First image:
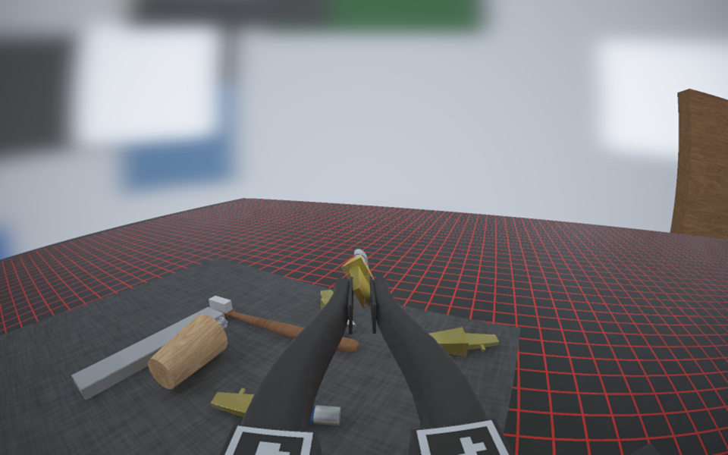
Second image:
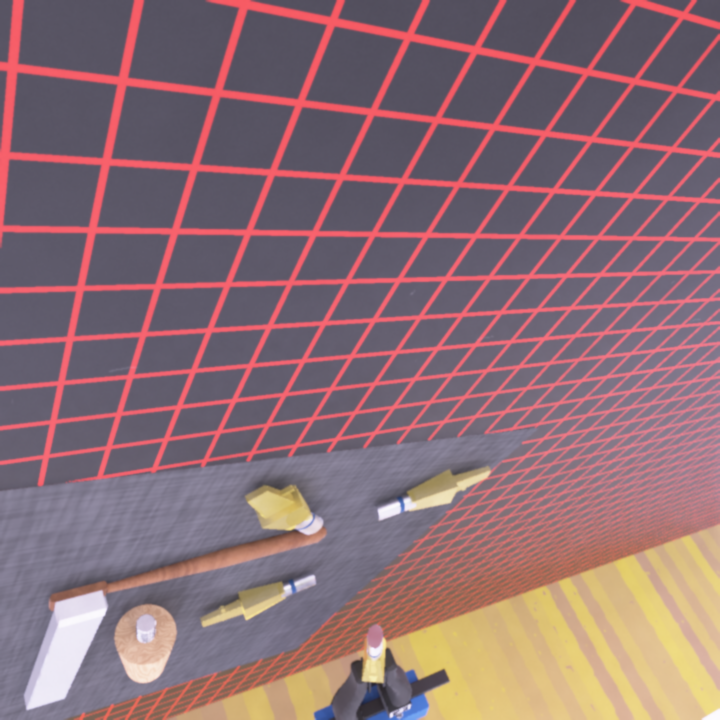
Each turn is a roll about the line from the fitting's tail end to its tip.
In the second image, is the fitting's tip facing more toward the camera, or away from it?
toward
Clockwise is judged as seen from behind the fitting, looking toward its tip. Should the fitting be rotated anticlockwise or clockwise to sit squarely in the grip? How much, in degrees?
27° clockwise
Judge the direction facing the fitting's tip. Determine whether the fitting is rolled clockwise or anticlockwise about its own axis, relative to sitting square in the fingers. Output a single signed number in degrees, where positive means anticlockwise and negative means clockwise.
-27
